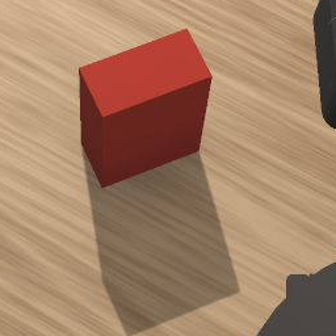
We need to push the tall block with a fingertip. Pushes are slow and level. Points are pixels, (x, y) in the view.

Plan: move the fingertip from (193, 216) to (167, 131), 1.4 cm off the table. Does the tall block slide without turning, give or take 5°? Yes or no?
No
